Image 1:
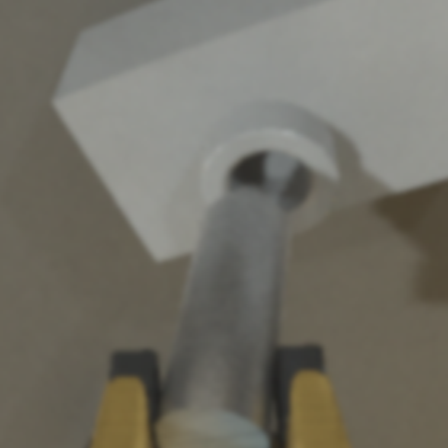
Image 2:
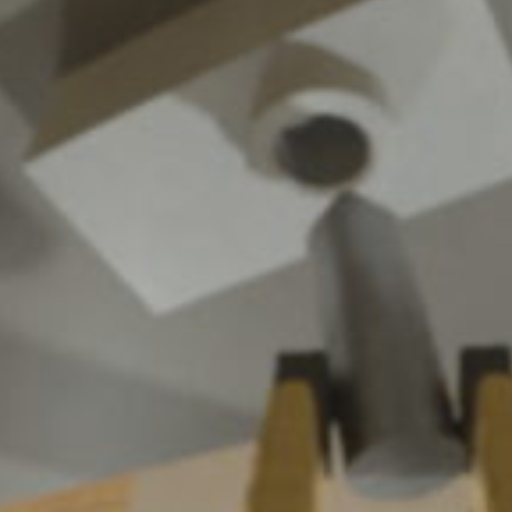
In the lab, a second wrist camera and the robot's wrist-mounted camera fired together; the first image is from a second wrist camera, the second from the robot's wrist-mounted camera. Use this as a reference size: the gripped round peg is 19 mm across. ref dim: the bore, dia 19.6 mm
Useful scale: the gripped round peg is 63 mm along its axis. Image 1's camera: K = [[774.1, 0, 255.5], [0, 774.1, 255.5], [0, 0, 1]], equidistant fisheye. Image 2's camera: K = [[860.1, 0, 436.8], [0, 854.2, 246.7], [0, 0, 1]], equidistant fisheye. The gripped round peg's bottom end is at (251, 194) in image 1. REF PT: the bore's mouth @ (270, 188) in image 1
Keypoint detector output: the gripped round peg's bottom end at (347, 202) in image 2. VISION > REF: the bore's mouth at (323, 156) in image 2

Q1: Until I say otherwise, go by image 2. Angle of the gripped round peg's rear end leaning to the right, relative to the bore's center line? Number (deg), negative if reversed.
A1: +5
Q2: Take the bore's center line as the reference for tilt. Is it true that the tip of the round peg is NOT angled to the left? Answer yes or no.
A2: no
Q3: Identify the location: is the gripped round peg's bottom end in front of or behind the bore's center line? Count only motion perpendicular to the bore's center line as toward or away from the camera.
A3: Behind
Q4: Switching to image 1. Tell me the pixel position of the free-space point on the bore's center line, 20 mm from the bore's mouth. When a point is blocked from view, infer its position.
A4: (270, 247)
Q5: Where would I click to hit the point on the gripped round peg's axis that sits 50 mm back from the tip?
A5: (221, 376)
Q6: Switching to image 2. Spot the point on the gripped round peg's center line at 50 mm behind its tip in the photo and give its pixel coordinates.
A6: (391, 400)
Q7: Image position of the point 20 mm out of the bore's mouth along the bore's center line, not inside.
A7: (325, 220)
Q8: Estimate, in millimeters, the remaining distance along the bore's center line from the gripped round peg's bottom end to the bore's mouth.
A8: 9.0 mm
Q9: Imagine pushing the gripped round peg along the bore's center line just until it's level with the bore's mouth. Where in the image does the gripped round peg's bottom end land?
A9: (345, 174)
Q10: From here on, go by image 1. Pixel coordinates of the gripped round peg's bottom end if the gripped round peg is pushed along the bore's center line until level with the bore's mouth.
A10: (252, 169)
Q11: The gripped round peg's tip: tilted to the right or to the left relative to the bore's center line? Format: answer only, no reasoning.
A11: Right
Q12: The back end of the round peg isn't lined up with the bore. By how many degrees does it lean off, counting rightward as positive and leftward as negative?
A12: -5°
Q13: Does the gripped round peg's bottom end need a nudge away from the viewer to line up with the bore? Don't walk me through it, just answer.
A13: Yes
